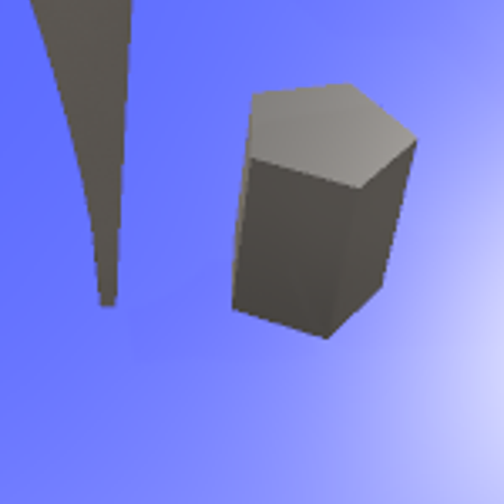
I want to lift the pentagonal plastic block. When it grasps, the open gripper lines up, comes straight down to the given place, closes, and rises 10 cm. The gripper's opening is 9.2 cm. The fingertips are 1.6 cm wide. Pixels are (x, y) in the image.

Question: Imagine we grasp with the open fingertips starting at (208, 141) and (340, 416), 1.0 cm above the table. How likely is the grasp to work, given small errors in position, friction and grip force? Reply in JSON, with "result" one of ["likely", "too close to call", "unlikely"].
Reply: {"result": "likely"}
